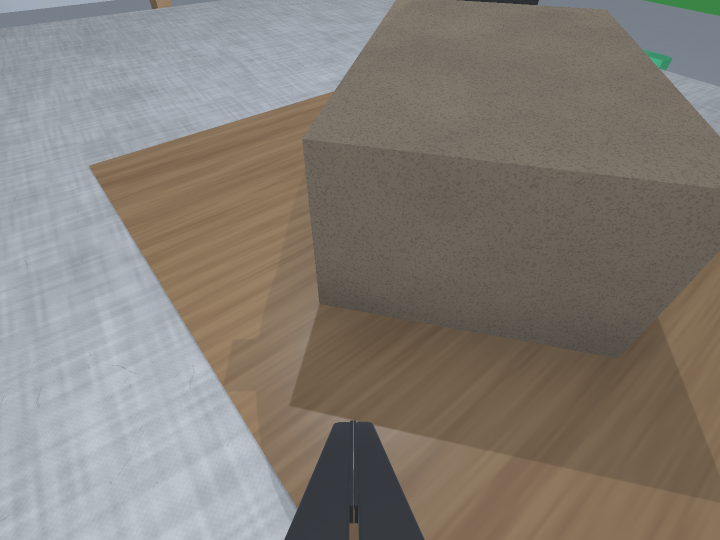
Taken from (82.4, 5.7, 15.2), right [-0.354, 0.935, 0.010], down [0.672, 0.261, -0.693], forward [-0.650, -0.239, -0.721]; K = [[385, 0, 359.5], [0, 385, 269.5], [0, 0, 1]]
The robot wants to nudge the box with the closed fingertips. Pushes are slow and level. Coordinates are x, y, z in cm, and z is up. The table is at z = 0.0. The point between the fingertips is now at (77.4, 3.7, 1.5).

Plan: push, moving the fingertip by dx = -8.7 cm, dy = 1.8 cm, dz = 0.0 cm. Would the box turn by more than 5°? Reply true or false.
false

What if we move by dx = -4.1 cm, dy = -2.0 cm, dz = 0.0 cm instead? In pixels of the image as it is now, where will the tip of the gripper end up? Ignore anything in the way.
(344, 323)

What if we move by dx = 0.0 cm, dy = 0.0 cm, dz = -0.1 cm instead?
(353, 428)
